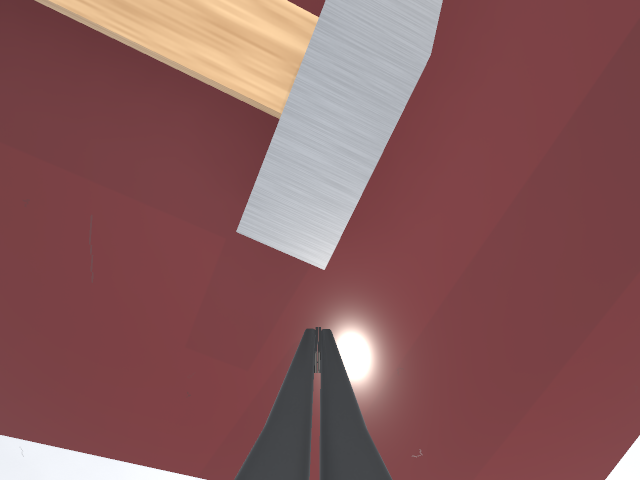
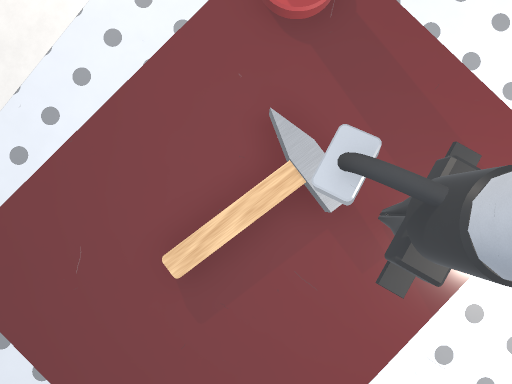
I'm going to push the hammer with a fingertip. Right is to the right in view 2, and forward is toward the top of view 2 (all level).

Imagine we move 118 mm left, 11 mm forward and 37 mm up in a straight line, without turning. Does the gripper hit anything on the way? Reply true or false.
true
